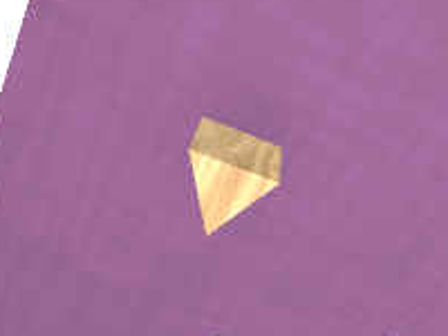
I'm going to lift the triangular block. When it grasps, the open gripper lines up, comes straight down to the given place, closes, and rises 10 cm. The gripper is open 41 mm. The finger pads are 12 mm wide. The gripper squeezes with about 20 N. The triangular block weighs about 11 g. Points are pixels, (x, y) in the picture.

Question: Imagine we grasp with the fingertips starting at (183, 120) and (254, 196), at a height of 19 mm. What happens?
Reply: It's held firmly, and lifts cleanly.
